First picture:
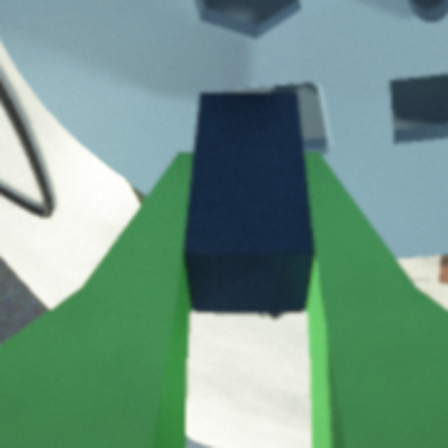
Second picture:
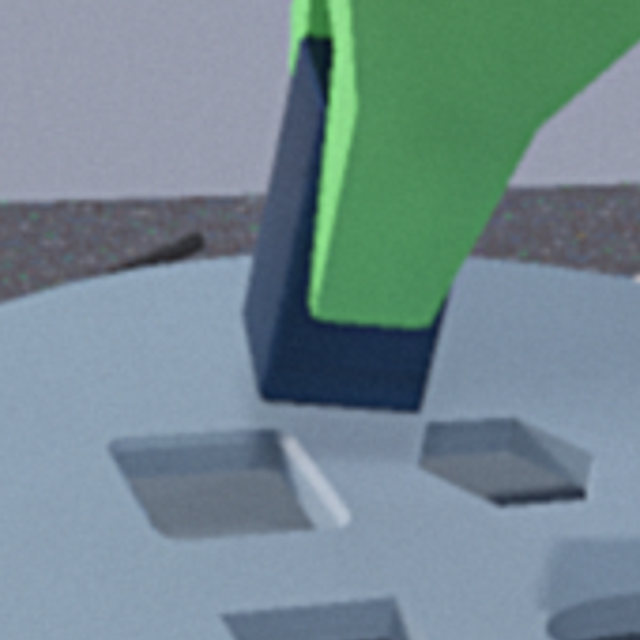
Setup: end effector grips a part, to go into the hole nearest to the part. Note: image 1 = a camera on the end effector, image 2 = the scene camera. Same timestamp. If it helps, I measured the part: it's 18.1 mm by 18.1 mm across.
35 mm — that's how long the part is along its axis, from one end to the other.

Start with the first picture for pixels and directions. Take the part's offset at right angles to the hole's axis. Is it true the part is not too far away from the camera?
Yes
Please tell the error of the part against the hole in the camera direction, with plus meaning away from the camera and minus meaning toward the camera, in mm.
-10.0 mm
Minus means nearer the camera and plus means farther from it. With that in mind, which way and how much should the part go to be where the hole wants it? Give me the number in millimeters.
+10.0 mm
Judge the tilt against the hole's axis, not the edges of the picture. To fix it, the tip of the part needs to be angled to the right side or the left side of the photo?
It needs to be angled to the right side.
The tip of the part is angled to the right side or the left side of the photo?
It is angled to the left side.
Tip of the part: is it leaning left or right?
Left.
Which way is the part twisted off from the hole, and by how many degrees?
Clockwise, 12°
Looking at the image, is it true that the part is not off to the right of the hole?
Yes
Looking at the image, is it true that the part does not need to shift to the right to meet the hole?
No
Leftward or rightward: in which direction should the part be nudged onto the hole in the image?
Rightward
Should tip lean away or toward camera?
toward
